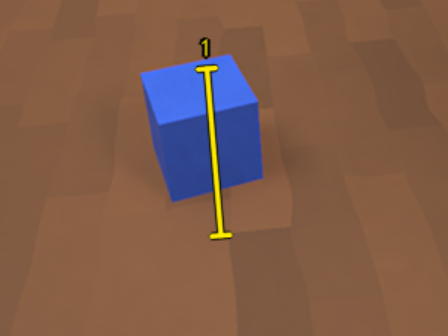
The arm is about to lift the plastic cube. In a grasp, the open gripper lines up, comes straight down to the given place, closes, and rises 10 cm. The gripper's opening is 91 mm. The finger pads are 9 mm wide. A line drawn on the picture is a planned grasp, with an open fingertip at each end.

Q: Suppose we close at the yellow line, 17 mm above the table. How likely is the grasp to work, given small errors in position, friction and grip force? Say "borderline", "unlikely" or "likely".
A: likely
